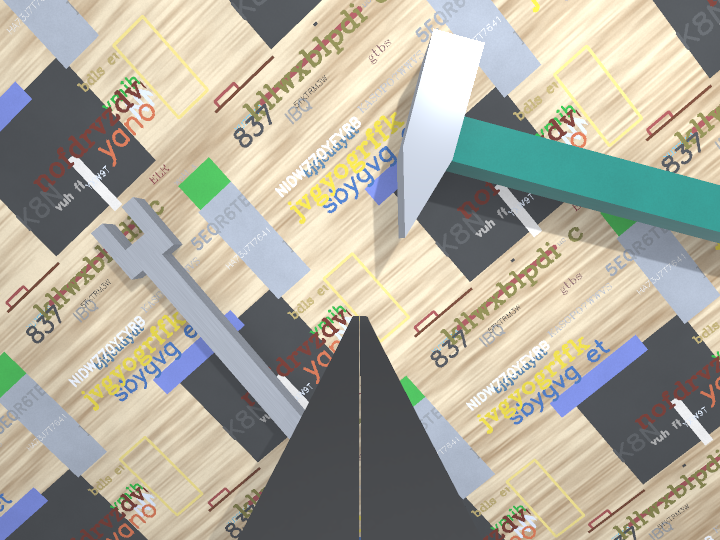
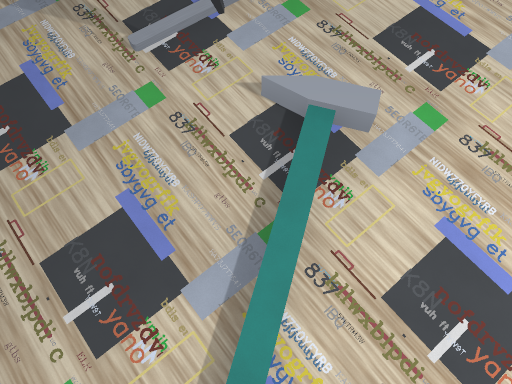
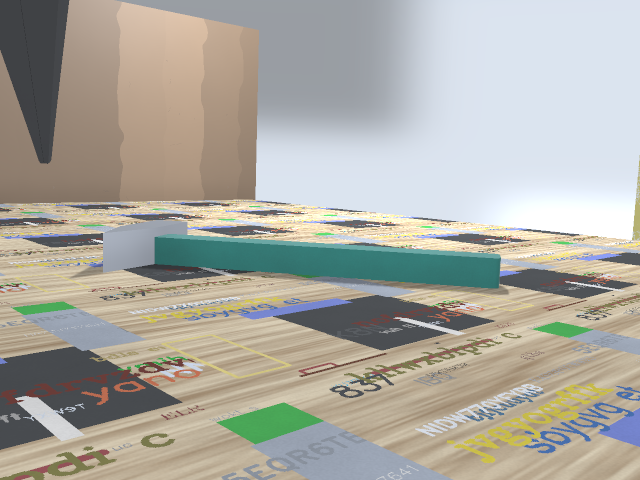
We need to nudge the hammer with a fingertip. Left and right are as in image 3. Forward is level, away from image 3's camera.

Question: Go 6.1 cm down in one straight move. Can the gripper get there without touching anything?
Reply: Yes.
